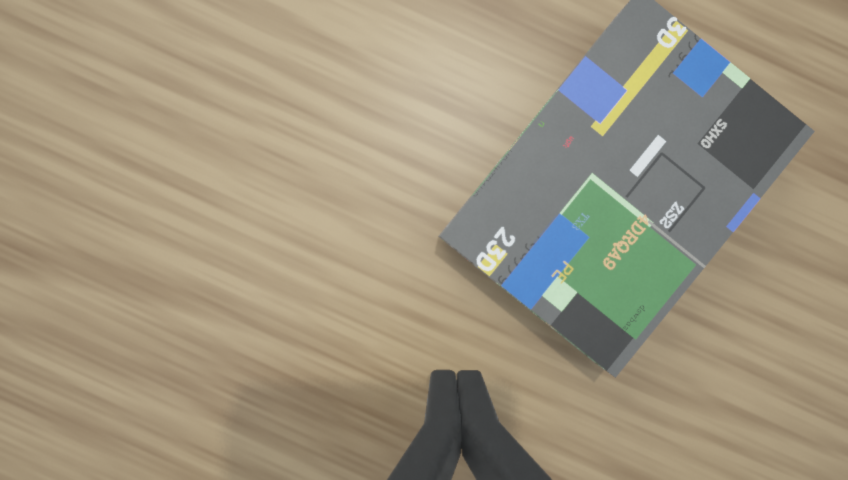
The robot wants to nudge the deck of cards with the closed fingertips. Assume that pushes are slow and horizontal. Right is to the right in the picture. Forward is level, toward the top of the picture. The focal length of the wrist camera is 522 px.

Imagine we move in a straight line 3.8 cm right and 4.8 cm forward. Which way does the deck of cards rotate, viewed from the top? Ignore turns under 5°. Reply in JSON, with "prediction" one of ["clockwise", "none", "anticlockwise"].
{"prediction": "none"}

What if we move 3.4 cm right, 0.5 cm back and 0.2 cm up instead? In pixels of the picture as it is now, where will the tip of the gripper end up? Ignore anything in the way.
(577, 407)

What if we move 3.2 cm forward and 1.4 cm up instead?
(459, 277)

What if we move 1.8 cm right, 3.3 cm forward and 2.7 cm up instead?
(540, 281)
